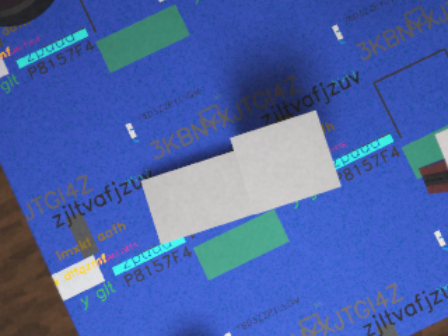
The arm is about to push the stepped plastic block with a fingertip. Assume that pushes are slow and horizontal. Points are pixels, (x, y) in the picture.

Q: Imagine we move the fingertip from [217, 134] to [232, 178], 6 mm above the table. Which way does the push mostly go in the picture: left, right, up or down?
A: down

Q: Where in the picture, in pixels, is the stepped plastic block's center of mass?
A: [268, 172]

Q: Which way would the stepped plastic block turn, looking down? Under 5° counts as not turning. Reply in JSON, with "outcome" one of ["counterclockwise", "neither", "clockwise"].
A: {"outcome": "counterclockwise"}
